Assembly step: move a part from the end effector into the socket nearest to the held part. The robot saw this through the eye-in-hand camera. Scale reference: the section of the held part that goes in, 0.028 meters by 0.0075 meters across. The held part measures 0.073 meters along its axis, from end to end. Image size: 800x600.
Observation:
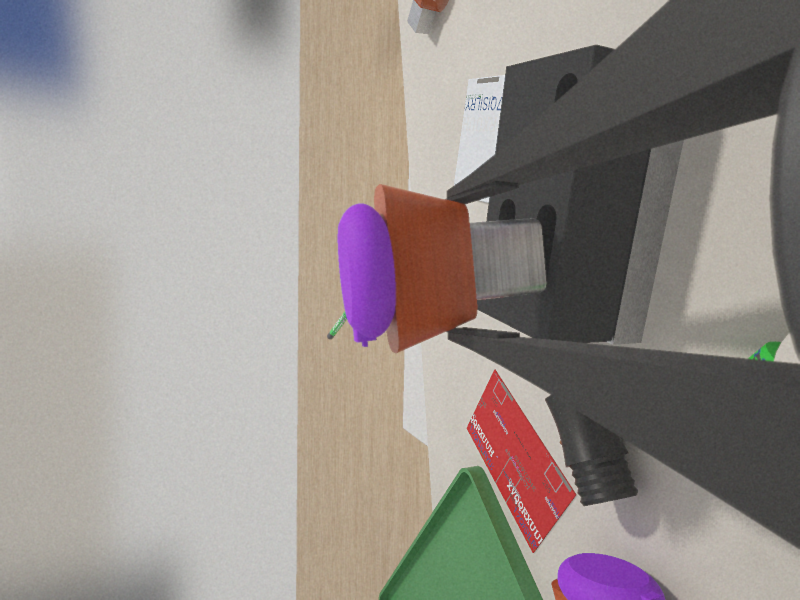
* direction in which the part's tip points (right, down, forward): [0.97, -0.10, 0.23]

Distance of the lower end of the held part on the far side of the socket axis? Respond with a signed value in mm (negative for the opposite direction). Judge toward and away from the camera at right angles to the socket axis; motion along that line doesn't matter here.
-3.8

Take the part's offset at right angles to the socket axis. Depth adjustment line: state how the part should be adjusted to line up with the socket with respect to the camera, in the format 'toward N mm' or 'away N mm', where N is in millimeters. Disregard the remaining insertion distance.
away 3.8 mm
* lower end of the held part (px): (539, 255)
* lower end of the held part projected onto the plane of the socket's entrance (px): (548, 255)

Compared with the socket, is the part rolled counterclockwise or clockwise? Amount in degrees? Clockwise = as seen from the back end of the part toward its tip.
counterclockwise, 14°

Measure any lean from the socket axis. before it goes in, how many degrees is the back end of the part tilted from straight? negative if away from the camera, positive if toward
-10°

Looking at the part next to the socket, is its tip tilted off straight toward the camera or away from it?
Its tip is tilted off toward the camera.

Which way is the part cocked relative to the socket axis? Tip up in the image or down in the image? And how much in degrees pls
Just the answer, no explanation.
up, 6°

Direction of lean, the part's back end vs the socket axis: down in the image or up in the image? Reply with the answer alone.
down

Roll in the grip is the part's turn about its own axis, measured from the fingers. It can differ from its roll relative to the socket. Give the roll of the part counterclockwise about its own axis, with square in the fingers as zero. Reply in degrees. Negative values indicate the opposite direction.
0
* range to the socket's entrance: 20.8 cm
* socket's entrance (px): (542, 246)
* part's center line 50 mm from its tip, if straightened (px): (417, 252)
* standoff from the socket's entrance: 4.2 mm
